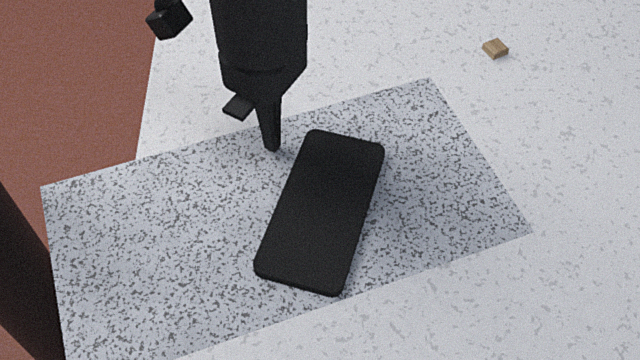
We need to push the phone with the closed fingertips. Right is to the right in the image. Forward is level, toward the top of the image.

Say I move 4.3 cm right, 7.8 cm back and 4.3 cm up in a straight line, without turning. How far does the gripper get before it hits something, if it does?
All the way
